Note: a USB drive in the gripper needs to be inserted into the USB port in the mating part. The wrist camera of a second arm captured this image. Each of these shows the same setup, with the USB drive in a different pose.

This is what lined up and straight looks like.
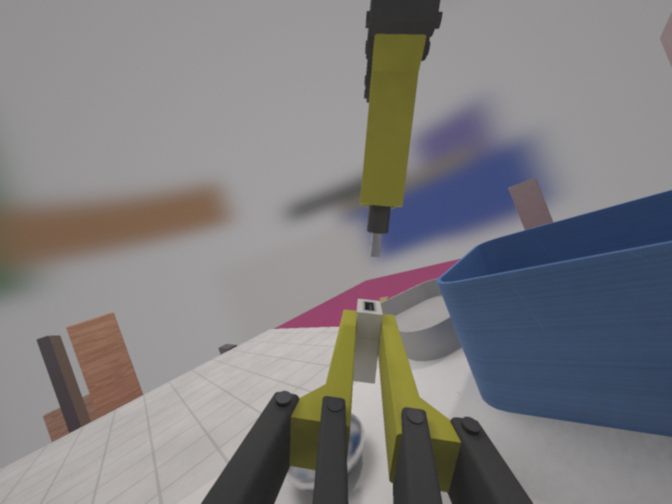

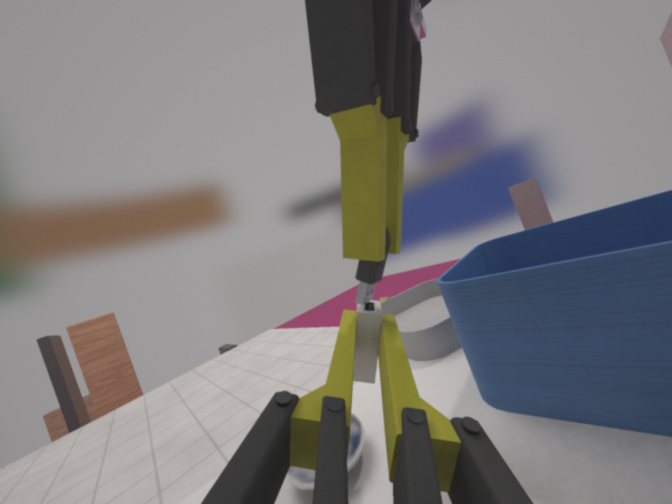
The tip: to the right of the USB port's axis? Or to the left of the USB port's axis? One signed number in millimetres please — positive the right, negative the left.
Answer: -3.2

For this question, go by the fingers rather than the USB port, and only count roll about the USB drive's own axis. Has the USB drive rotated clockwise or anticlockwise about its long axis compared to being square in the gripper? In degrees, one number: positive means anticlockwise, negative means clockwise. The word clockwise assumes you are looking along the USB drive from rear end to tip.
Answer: 0

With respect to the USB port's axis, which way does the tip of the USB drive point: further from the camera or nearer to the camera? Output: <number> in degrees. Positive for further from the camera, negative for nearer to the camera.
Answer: 1

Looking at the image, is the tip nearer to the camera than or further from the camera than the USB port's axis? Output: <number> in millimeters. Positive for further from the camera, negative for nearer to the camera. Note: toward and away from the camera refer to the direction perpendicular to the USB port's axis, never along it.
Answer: -1.6

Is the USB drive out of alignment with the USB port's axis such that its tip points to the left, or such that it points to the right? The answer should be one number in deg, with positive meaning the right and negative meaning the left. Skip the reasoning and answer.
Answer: -7
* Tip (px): (363, 301)

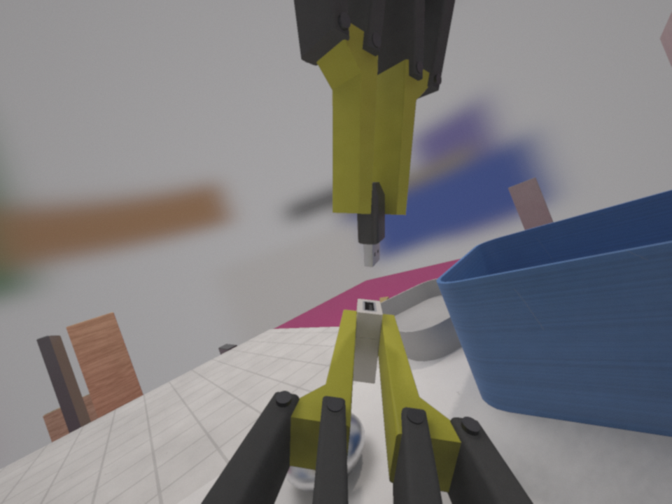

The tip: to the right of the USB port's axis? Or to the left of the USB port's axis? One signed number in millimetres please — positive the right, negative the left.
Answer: -0.7

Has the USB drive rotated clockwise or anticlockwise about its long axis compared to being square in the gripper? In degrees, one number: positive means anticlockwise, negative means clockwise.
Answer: 27

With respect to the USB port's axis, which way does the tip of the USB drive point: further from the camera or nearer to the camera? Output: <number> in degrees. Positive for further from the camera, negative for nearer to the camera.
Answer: 10

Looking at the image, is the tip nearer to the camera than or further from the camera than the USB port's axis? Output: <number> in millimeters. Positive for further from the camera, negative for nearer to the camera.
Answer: -1.9

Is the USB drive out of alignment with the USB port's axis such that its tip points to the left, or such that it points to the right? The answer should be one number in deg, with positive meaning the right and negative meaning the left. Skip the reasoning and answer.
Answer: 6
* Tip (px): (372, 263)

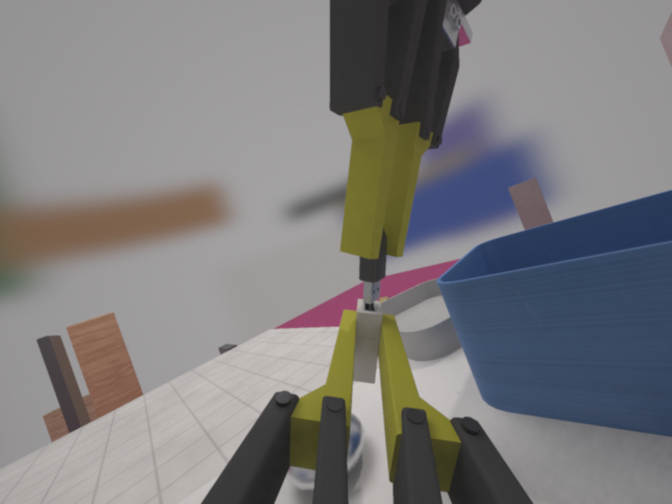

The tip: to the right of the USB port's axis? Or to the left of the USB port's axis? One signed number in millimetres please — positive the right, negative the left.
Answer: 0.9

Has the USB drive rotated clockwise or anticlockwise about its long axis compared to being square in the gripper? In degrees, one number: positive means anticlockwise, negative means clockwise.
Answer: 11

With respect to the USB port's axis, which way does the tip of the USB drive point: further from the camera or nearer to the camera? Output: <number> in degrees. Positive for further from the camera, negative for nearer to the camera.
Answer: 1

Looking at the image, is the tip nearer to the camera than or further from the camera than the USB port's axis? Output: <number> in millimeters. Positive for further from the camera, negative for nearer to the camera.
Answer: 1.5

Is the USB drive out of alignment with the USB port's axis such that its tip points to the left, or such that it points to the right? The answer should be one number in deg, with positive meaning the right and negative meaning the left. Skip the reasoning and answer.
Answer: 3
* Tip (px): (371, 300)

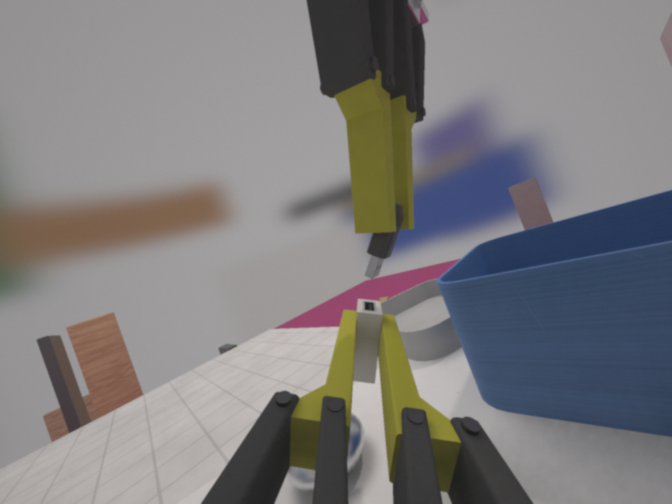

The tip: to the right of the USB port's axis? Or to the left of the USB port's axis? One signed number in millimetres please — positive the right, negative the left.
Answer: -0.4

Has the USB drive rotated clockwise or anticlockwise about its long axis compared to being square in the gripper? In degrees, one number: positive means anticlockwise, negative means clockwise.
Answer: 9

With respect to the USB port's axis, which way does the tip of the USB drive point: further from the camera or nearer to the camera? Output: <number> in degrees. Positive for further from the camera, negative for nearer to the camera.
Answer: 2

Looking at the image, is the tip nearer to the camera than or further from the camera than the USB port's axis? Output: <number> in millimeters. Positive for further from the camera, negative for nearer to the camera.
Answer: 4.1

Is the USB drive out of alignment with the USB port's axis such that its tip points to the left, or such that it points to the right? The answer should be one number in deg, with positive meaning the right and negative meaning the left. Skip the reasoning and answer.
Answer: -12
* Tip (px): (371, 275)

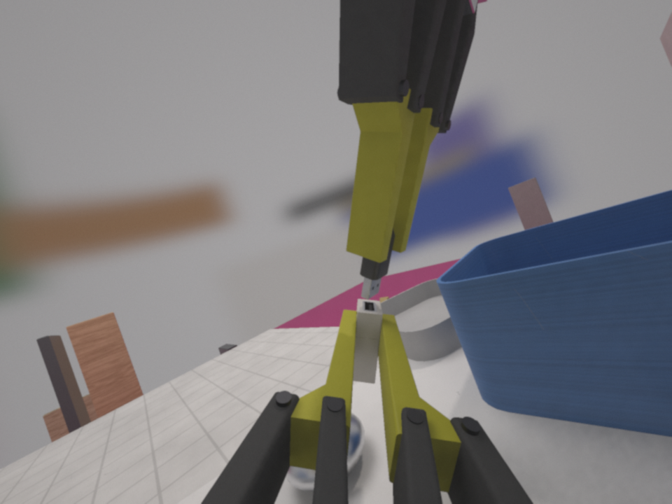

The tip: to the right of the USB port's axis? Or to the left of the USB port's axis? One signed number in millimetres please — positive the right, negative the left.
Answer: -0.3

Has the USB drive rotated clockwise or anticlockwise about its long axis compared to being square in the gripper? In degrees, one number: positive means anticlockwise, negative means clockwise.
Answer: 0

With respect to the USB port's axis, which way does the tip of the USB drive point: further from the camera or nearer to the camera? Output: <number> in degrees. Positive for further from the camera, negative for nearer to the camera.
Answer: 9

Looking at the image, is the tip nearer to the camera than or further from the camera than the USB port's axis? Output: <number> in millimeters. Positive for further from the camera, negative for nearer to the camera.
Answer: 3.0

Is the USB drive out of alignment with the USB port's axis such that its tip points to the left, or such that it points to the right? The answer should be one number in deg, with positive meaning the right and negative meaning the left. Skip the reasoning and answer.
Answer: -4
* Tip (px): (370, 294)

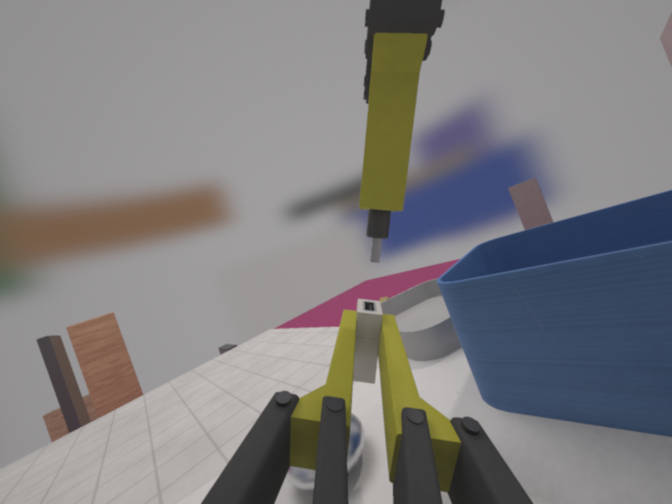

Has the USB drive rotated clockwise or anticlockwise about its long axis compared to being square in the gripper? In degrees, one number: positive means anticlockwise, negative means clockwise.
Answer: 0

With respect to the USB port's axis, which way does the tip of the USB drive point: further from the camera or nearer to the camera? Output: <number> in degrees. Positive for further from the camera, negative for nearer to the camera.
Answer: 0

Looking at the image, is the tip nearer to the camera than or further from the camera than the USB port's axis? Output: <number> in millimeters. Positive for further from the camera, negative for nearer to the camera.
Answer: -3.5

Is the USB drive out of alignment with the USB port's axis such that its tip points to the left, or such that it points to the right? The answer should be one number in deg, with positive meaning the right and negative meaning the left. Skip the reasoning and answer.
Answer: 0
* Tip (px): (374, 260)
